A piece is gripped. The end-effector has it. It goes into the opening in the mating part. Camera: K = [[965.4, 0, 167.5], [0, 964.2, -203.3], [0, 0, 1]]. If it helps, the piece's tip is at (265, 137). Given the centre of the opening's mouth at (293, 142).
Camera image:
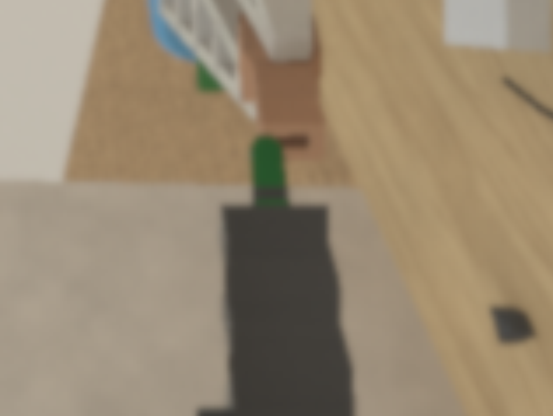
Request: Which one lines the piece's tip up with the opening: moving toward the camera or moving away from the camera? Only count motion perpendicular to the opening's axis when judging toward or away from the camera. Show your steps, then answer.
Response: Tip at (265, 137), opening at (293, 142)
Gap along the axis ≈ 5.4 mm
Pushed straight in, it lands at (260, 107)
Its miss has a component of 39.2 px toward the camera
Scale that way ≈ 6.65 px/mm
Offset = 39.2 / 6.65 = 5.9 mm
So: Away
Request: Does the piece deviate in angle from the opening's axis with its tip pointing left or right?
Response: Right
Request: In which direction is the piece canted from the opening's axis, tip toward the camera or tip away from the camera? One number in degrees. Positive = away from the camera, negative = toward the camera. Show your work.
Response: If it were straight, the piece would be seen about 40° from end-on
It's seen about 51° from end-on
Its tail end leans 51 - 40 = 11° away from the camera, so its tip points toward the camera
So: -11
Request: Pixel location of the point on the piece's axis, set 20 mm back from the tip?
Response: (280, 303)
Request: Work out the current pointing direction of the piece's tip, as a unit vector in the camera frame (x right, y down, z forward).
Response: [0.01, -0.53, 0.85]
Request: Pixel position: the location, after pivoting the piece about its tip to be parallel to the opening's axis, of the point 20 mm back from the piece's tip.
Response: (284, 276)
